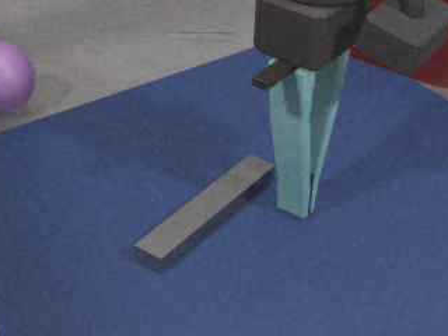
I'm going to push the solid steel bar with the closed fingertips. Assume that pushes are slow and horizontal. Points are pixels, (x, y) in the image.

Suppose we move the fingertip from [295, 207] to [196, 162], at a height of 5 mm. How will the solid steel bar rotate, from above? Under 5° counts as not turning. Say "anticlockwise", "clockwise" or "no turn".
anticlockwise
